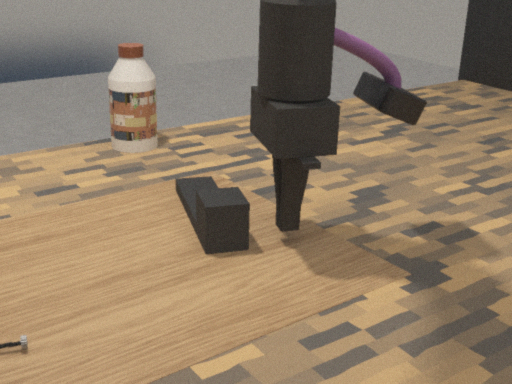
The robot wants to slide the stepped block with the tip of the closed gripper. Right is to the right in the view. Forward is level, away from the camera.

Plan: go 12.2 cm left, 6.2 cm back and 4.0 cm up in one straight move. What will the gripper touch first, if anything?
The stepped block
